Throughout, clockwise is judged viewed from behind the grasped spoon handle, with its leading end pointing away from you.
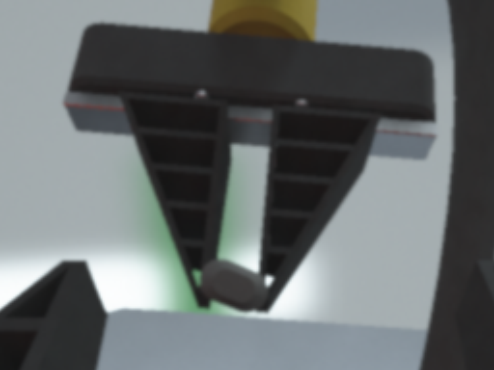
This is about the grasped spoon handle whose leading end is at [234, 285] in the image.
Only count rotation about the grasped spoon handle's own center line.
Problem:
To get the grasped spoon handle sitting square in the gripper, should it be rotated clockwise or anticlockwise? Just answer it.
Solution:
Clockwise
